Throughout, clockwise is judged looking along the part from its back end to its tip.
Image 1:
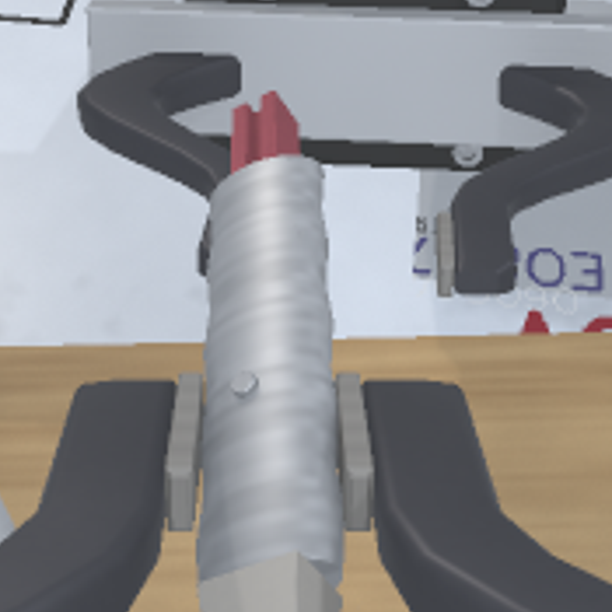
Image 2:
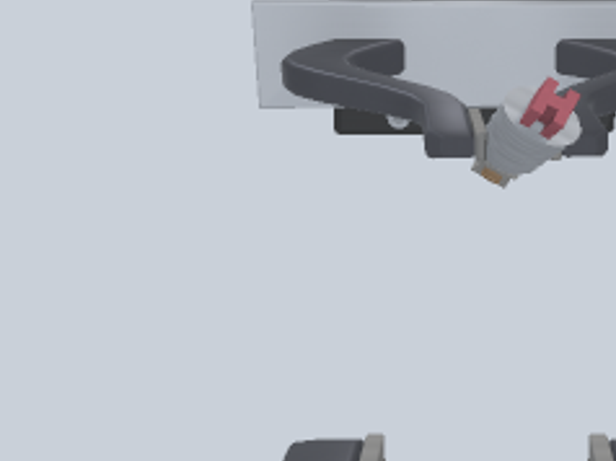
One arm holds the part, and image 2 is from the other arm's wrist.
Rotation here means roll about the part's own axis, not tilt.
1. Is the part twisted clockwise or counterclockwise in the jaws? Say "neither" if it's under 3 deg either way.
counterclockwise
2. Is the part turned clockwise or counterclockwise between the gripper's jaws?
counterclockwise
